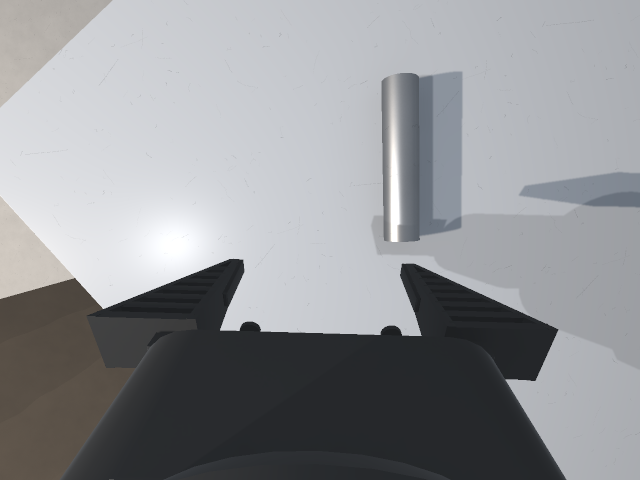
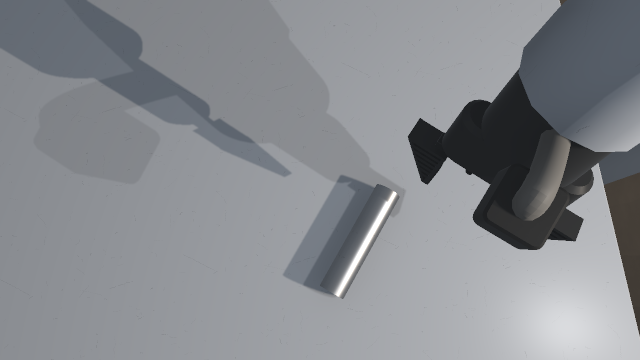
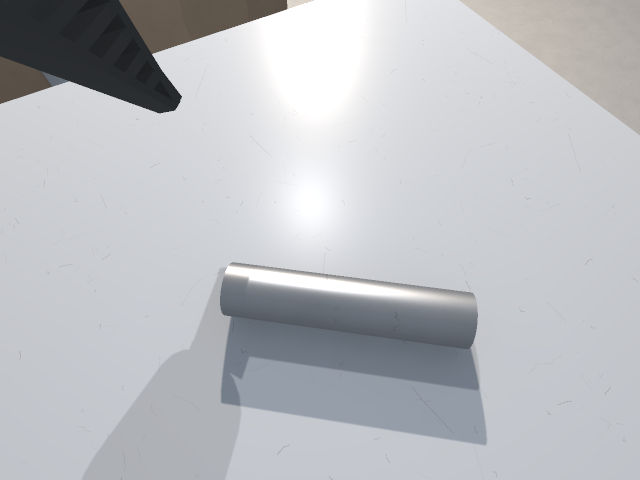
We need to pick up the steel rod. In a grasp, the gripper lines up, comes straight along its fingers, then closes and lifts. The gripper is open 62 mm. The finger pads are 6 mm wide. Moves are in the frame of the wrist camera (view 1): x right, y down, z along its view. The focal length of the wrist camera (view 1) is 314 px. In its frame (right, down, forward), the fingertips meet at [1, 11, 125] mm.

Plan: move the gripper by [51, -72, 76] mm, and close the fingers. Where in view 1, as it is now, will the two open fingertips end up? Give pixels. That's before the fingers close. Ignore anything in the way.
[352, 142] and [449, 145]

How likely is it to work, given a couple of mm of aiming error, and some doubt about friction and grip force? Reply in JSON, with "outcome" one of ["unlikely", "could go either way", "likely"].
{"outcome": "likely"}
